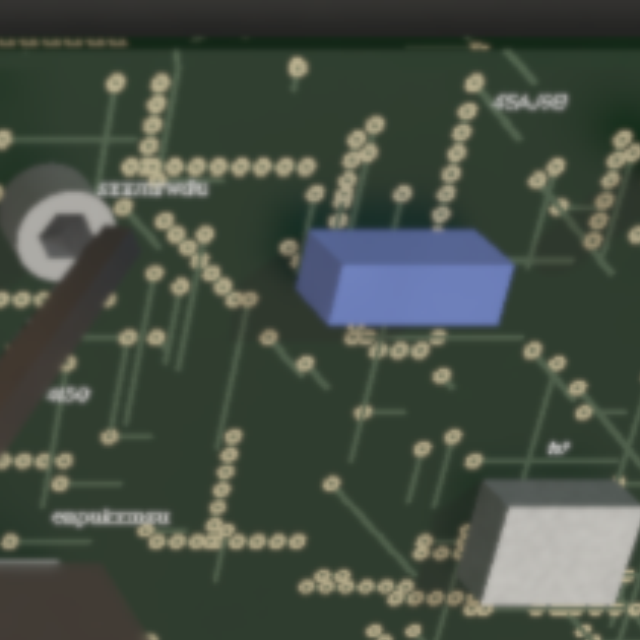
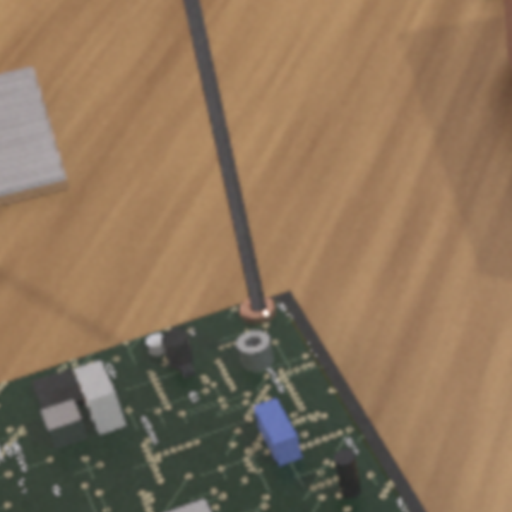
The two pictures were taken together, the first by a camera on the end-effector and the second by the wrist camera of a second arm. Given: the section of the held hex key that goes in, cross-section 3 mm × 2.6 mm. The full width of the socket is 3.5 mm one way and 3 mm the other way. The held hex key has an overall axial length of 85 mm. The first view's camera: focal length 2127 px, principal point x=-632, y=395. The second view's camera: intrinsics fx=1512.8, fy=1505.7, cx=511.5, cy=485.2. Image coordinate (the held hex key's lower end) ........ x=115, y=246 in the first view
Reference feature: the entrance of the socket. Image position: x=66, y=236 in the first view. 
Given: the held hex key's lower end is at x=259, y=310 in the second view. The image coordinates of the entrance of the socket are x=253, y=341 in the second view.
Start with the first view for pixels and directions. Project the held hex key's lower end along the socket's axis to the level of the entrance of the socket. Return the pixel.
x=80, y=201
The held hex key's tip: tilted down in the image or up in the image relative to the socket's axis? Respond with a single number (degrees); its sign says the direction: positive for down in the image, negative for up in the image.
6
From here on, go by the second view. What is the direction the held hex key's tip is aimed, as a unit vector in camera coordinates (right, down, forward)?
[0.16, 0.94, 0.31]
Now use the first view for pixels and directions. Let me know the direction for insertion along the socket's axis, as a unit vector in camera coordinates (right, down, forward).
[0.00, -0.47, 0.88]
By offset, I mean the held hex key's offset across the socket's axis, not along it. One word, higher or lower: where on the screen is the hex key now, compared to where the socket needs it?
higher
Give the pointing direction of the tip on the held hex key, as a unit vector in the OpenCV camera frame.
[0.48, -0.32, 0.82]
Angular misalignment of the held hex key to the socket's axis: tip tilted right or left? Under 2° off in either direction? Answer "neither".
right
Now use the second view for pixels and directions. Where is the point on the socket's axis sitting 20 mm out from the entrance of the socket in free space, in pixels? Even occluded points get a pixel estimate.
x=232, y=254
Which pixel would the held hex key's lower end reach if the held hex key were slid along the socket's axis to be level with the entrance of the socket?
x=266, y=339
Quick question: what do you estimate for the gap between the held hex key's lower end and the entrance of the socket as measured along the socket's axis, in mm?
6.8 mm
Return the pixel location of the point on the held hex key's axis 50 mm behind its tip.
x=196, y=23
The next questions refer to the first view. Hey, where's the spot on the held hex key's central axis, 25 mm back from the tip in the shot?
x=17, y=380
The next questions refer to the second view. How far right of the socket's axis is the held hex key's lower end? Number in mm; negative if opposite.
2.4
